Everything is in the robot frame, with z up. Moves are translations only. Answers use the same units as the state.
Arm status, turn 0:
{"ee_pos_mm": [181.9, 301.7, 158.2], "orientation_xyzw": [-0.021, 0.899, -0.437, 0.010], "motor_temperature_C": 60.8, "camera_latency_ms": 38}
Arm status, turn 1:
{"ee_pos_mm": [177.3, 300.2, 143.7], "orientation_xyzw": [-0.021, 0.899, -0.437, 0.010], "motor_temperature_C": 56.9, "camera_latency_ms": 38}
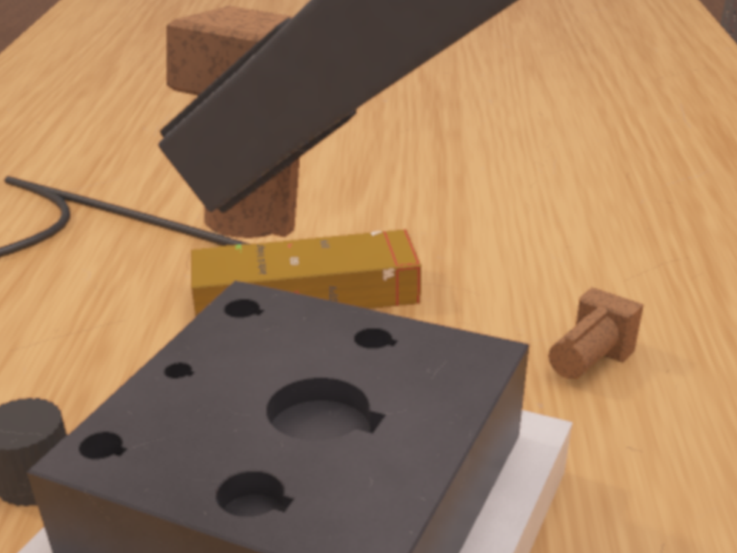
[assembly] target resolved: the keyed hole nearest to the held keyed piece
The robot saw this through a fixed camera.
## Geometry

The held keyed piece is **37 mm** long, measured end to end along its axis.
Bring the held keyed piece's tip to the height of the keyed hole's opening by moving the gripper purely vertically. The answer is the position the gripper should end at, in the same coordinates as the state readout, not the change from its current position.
[177.3, 300.2, 71.0]
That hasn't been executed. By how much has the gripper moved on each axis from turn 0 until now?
[-4.6, -1.5, -14.5]
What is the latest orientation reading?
[-0.021, 0.899, -0.437, 0.010]
